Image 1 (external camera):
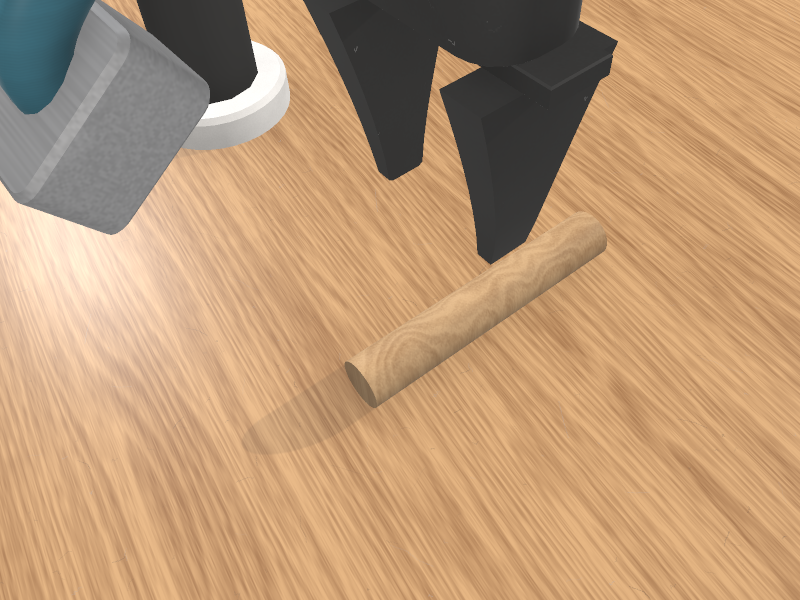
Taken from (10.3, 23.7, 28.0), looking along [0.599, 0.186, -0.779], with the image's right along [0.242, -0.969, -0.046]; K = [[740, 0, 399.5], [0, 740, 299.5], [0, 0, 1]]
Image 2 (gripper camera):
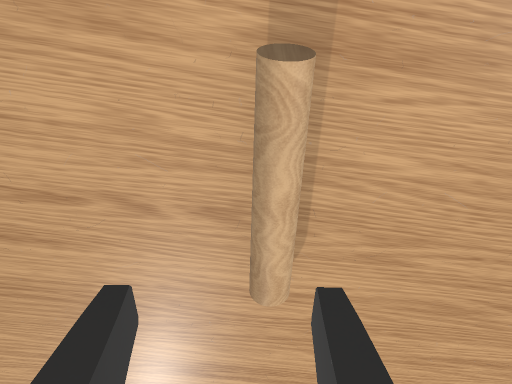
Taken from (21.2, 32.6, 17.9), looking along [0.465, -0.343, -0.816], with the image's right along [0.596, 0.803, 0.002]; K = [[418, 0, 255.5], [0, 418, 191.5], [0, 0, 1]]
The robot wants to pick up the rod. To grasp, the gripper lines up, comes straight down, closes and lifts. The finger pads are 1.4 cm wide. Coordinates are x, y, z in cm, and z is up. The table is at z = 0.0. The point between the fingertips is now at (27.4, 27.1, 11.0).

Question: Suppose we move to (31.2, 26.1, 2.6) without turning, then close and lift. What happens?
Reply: The fingers miss it, and close on air.

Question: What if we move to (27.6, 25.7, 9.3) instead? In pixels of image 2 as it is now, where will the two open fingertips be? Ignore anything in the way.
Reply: (120, 276) and (270, 278)
